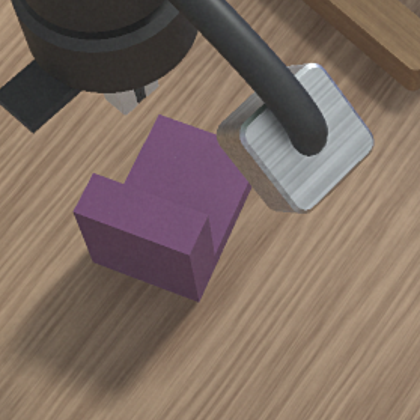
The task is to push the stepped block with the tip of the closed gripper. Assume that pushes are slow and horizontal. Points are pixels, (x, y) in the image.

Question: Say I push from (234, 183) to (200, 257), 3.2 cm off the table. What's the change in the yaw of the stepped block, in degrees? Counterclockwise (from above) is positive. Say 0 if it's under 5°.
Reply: -35
